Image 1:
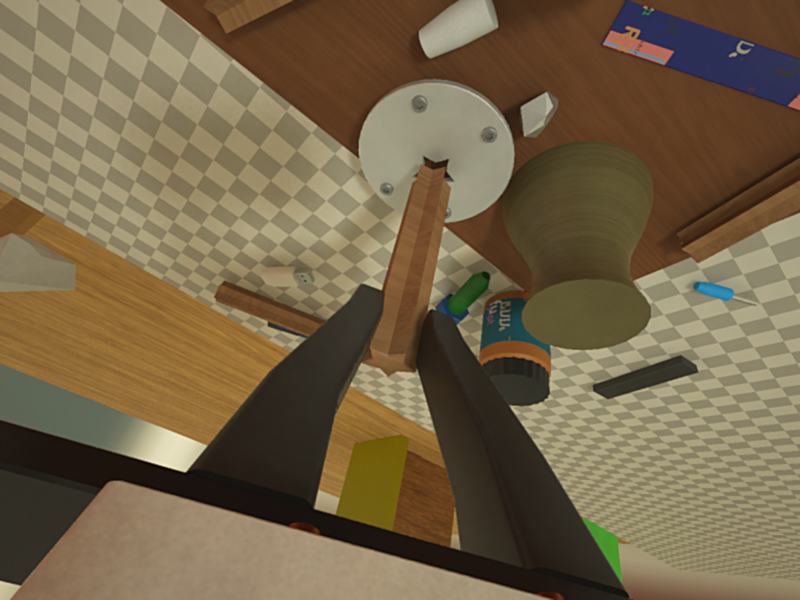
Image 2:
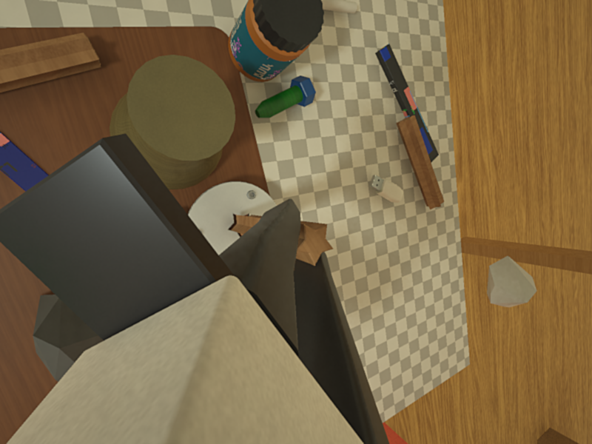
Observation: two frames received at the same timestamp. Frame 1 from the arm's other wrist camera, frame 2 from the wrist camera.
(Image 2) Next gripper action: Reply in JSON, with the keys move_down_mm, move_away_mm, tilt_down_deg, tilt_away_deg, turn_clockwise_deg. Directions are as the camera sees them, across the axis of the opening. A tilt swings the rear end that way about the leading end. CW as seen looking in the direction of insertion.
{"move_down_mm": -0.1, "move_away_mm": -0.3, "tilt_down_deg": 0, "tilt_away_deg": 0, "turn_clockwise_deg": 0}
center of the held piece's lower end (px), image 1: (432, 179)
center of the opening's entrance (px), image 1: (434, 173)
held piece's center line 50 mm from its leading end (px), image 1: (414, 253)
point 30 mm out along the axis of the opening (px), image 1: (424, 213)
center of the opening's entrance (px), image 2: (241, 225)
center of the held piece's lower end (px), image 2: (243, 225)
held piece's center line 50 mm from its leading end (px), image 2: (270, 232)
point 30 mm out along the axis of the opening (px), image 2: (255, 228)
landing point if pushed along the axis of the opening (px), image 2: (241, 225)
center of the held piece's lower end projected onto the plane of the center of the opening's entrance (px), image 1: (433, 173)
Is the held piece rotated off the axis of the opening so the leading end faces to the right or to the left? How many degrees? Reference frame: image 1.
0 degrees
